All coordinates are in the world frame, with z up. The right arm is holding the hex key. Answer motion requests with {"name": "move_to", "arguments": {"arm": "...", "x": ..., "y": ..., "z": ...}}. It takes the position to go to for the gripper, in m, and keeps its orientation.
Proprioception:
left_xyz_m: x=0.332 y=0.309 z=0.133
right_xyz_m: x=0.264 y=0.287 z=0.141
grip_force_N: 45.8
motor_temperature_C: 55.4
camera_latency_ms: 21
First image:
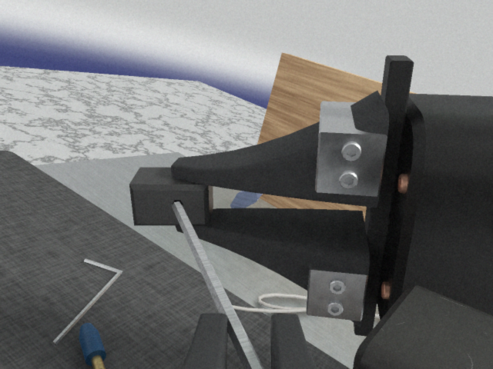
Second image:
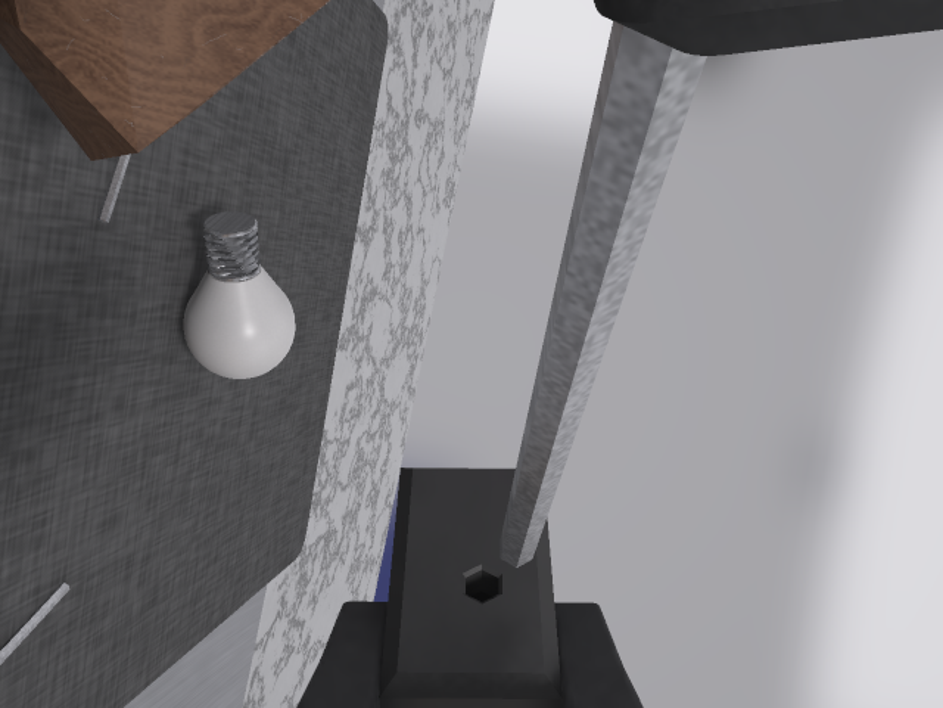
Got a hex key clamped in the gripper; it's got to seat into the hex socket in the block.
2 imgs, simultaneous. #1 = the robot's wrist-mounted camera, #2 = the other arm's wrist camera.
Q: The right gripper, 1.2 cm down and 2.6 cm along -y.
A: {"name": "move_to", "arguments": {"arm": "right", "x": 0.264, "y": 0.261, "z": 0.129}}
